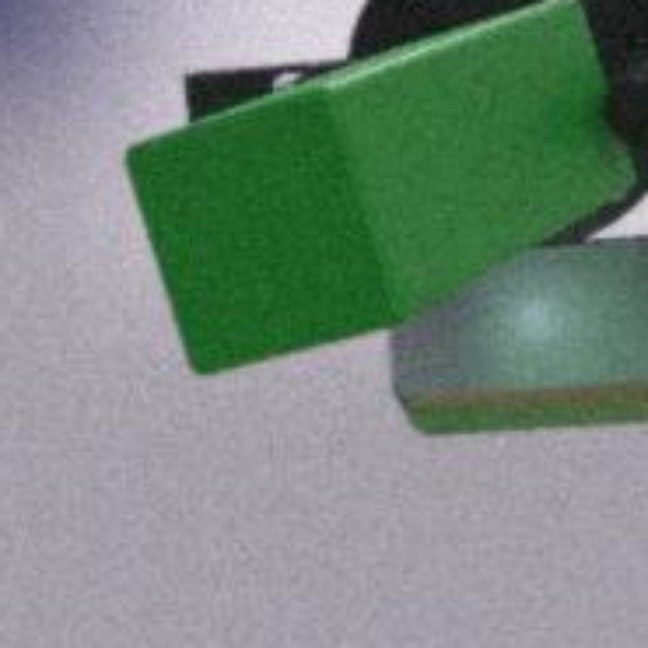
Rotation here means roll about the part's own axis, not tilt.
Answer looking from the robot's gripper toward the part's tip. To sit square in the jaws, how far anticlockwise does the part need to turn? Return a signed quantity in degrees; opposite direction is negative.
+12.7
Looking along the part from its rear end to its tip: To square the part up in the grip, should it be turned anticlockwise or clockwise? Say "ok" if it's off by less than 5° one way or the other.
anticlockwise
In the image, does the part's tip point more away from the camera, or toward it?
toward
